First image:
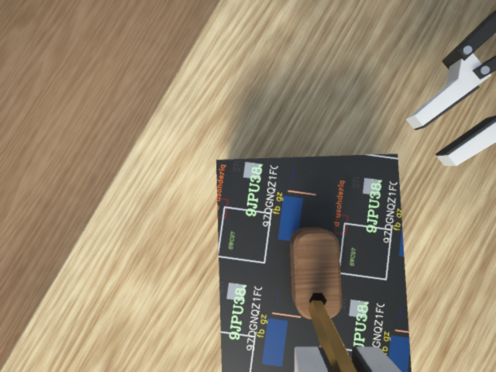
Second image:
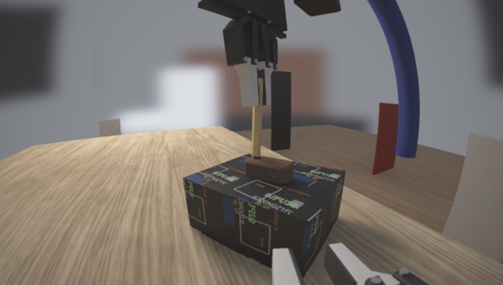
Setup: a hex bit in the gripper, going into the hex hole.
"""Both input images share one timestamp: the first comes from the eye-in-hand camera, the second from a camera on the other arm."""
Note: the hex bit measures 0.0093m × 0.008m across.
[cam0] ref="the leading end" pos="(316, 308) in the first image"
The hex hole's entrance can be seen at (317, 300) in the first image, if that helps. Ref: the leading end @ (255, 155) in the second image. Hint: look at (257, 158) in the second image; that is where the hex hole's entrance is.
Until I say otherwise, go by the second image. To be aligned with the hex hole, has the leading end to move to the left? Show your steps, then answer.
Leading end at (255, 155), hex hole at (257, 158)
Gap along the axis ≈ 1.5 mm
Pushed straight in, it lands at (255, 157)
Its miss has a component of 1.8 px to the left
Scale that way ≈ 1.0 px/mm
Offset = 1.8 / 1.0 = 1.8 mm
Answer: No
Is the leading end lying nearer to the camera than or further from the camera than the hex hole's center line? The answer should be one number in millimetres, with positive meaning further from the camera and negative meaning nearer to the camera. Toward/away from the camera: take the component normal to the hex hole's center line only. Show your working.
The second image: leading end at (255, 155), hex hole at (257, 158)
The first image: leading end at (316, 308), hex hole at (317, 300)
Let g be the gap along the axis, d the offset away from the second image's camera, and s the offset to the right in the second image
s ≈ -1.9 mm
In the second image it looks 2.2 mm out along the axis: 0.96 g + 0.29 d = 2.2
In the first image it looks -2.7 mm across the axis (right is positive): -1.0 d - 0.02 s = -2.7
Solving: g = 1.5 mm, d = 2.7 mm
Answer: 2.7
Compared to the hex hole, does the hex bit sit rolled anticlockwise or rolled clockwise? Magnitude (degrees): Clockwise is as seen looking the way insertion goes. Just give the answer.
2 deg clockwise
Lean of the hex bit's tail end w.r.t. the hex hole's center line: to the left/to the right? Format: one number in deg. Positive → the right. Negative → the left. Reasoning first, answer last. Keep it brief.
Leading end at (255, 155)
30 mm back along its center line: (256, 126)
If it were straight, that would be at (255, 126)
The difference has a component of 1.2 px to the right
At about 1.02 px/mm, that's 1.2 / 1.02 = 1.2 mm
Its tail end leans asin(1.2 / 30) = 2° that way, so its leading end points to the left
Answer: 2
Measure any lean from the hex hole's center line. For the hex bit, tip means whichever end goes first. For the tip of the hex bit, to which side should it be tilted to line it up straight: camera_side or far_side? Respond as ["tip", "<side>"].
["tip", "far_side"]
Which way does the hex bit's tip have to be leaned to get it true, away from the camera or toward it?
Away
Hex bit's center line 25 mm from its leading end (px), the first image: (325, 330)
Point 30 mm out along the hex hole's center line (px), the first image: (335, 325)
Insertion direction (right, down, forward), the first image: [0.00, 0.06, 1.00]
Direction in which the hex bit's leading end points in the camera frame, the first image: [0.08, 0.05, 1.00]
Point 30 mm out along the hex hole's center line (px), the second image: (257, 128)
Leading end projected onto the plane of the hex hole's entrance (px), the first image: (316, 306)
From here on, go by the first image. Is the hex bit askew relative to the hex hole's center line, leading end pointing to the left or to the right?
Right
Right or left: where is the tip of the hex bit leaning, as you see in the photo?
right
